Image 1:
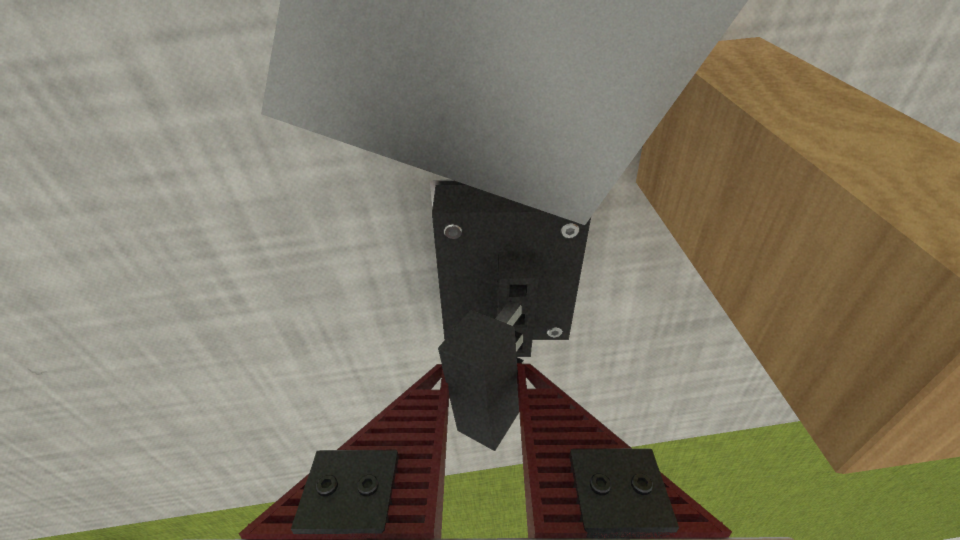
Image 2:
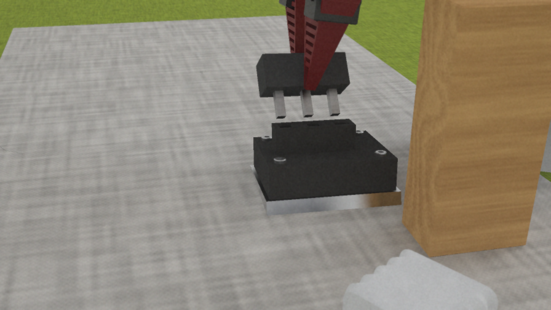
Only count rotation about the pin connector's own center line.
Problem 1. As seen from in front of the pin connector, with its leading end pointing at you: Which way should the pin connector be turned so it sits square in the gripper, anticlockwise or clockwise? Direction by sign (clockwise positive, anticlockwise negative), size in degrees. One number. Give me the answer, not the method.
-6
